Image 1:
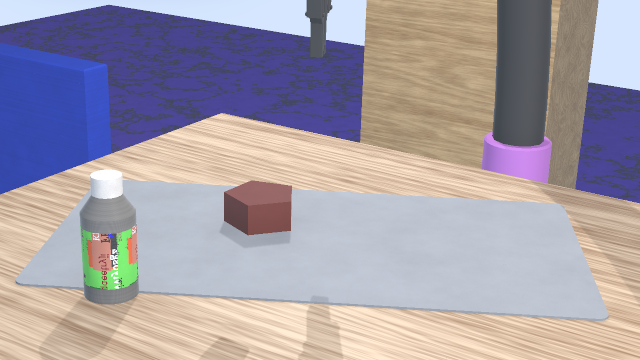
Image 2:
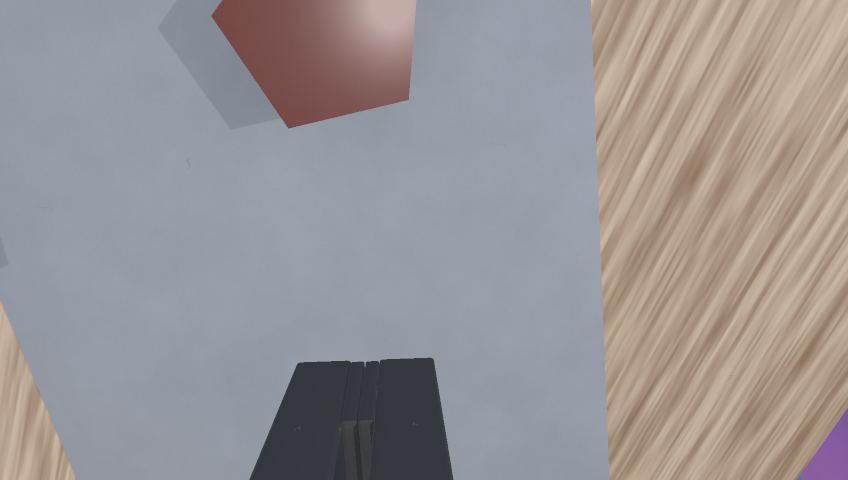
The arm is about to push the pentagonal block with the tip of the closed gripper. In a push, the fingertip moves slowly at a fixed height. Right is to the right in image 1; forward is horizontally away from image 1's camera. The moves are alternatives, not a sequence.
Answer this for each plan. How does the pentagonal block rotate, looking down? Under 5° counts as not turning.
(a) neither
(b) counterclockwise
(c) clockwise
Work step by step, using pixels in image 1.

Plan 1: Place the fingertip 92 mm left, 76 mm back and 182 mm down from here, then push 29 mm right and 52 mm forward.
Center of mass: (261, 207)
Path: (223, 240) to (254, 222)
The line of the push goes through the center of mass.
That leaves almost no lever to turn it.
Answer: a

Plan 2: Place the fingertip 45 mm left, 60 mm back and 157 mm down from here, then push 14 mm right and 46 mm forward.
Center of mass: (261, 207)
Path: (270, 214) to (285, 198)
Looking along the push, its line passes 26 mm right of the center of mass.
Pushing on the right turns it counterclockwise.
Answer: b

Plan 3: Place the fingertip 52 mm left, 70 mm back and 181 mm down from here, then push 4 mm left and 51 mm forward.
Center of mass: (261, 207)
Path: (263, 238) to (262, 219)
Looking along the push, its line passes 1 mm right of the center of mass.
That leaves almost no lever to turn it.
Answer: a
